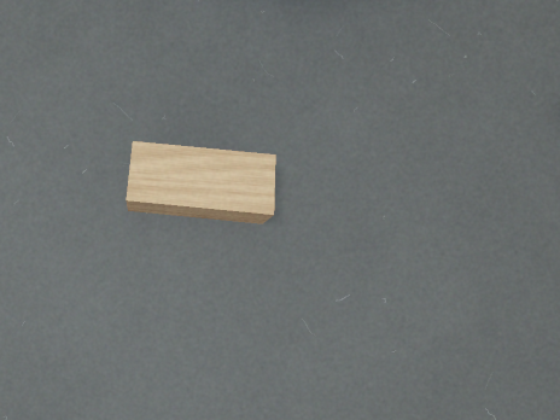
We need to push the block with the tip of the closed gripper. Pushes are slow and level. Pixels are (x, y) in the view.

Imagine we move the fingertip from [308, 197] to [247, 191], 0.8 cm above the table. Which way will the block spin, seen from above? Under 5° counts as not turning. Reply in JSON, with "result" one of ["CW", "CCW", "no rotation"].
{"result": "no rotation"}

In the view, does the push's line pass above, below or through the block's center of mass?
Through it

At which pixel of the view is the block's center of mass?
[199, 183]

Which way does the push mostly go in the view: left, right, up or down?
left
